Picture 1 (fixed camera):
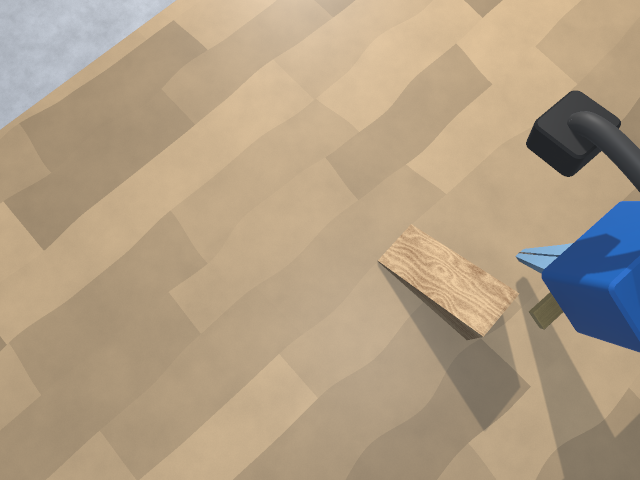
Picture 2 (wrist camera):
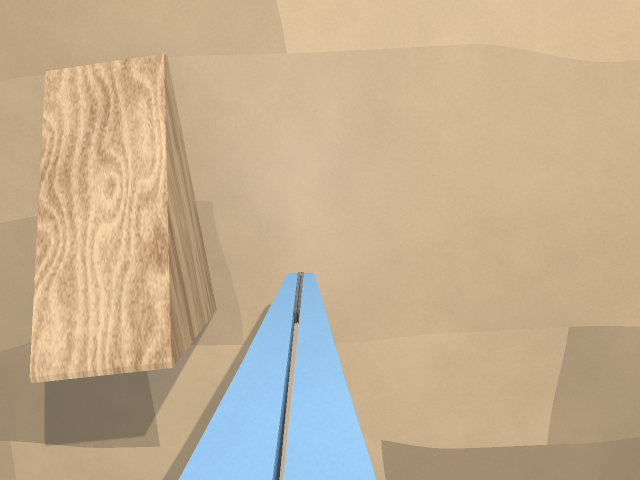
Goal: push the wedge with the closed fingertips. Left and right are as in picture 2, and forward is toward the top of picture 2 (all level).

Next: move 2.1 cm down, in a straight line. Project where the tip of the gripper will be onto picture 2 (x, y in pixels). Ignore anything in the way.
(304, 262)

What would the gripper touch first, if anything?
The table

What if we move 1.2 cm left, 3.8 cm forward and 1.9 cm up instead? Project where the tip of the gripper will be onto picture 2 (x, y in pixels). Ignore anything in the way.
(255, 175)

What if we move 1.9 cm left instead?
(250, 277)

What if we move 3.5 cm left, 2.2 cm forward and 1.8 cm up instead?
(185, 226)
